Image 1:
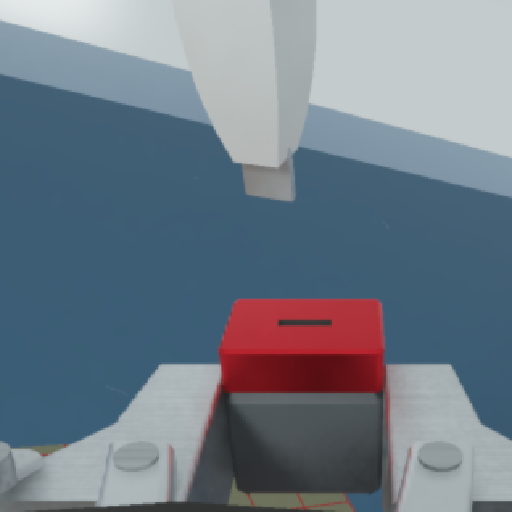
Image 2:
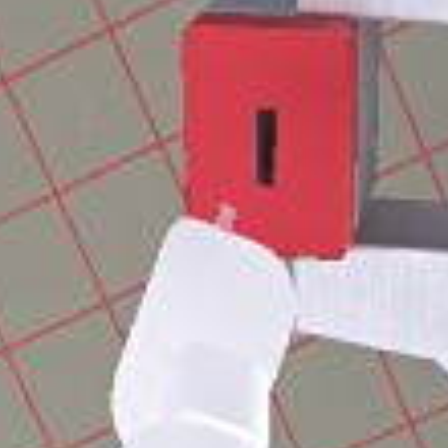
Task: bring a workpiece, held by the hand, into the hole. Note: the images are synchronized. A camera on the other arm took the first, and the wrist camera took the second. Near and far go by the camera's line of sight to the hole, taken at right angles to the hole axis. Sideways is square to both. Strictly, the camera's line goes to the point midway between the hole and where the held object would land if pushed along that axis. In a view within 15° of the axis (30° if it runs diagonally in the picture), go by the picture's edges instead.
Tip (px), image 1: x=271, y=196
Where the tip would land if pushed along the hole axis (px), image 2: x=250, y=183
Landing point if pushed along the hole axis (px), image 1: x=279, y=317
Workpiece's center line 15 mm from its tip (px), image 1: x=254, y=60
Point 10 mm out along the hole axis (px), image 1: x=300, y=248
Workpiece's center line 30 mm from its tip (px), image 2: x=198, y=391
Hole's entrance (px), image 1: x=304, y=322
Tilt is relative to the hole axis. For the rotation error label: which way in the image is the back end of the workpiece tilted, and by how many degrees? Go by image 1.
Left, 3°
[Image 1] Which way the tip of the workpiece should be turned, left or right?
It should be turned to the left.
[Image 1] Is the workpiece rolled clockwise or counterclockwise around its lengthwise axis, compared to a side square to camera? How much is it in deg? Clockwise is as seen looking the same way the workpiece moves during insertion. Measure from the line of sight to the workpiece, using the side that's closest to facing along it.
Clockwise, 29°
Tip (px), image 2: x=216, y=239
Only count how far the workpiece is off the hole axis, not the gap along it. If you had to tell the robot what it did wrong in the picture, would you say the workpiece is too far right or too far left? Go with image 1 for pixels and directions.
I'd say it's too far left.
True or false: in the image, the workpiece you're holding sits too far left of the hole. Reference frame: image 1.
True
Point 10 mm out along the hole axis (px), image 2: x=245, y=179
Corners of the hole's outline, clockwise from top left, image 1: x=278, y=319, x=331, y=319, x=331, y=326, x=276, y=326
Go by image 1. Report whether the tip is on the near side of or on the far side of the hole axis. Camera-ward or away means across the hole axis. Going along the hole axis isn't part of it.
Far side
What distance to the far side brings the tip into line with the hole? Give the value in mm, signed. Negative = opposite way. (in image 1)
-1.8
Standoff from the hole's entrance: 15.9 mm
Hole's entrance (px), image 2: x=265, y=147
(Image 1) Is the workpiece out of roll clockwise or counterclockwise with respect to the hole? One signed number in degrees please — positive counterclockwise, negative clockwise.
-21
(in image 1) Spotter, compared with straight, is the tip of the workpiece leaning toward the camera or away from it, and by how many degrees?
Away from the camera, 9°
